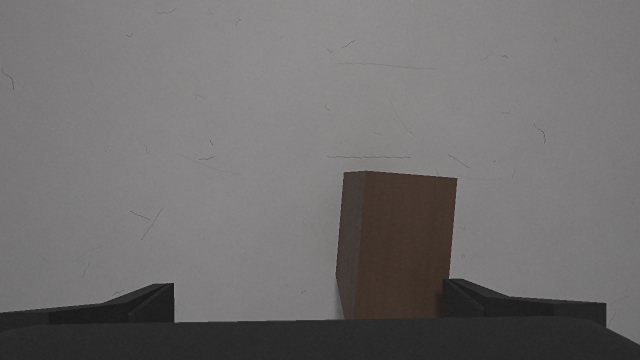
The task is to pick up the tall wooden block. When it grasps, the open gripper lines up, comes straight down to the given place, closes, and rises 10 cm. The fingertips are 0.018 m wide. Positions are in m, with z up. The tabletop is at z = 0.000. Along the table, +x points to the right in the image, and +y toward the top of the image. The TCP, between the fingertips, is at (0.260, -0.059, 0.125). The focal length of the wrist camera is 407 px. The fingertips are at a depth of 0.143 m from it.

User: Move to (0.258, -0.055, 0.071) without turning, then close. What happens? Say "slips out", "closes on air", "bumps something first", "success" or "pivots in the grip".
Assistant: bumps something first

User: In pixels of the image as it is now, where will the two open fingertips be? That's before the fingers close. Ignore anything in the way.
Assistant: (208, 263) and (402, 260)
